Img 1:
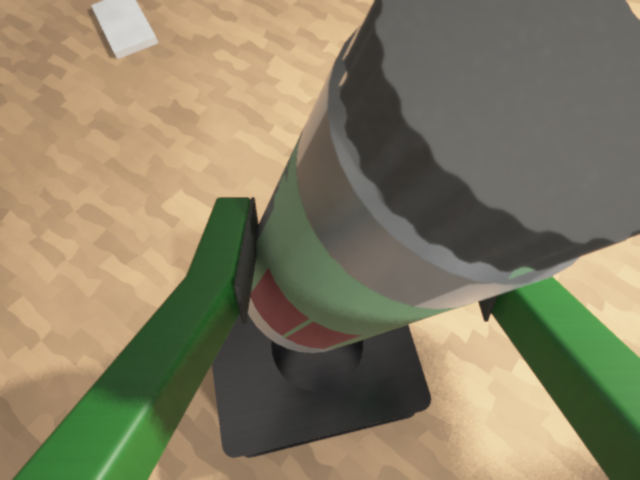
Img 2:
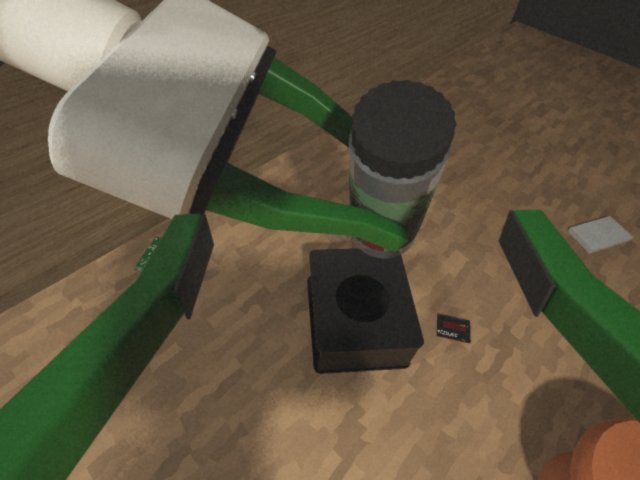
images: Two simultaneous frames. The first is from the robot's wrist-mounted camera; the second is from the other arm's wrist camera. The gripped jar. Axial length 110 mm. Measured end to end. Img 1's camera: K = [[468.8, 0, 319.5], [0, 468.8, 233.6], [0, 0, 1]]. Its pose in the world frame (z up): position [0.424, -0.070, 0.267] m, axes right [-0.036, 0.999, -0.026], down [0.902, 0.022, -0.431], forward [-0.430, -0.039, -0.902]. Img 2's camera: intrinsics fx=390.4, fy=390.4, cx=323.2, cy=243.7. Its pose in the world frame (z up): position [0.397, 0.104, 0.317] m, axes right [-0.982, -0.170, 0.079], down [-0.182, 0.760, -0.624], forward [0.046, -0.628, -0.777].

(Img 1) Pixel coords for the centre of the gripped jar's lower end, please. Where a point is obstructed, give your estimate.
[308, 282]
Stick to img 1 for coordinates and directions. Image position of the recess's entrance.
[317, 342]
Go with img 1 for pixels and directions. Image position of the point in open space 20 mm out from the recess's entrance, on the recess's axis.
[315, 333]
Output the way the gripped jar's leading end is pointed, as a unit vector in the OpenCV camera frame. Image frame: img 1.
[-0.28, 0.32, 0.90]
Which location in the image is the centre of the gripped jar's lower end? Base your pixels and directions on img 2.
[383, 227]
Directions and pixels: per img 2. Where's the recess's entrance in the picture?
[362, 297]
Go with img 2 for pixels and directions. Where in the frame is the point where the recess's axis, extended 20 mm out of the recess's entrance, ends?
[366, 285]
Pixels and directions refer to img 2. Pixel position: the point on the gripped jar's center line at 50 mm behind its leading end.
[390, 191]
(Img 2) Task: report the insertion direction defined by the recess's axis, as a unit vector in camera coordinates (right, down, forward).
[-0.08, 0.62, 0.78]
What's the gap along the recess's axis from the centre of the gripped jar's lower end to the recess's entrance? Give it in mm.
92.7 mm
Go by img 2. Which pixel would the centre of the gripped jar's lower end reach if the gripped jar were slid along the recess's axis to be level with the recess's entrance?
[362, 297]
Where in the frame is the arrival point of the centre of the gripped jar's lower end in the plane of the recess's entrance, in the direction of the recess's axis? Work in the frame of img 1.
[317, 343]
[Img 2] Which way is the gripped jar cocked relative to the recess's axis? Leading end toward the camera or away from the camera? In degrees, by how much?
away, 18.4°
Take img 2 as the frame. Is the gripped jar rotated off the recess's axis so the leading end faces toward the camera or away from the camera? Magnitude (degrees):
away, 18.4°
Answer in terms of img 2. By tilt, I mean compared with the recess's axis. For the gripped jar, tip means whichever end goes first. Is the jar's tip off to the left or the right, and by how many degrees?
The right, 2.5°
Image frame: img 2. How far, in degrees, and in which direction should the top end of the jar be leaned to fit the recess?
2.5° to the right
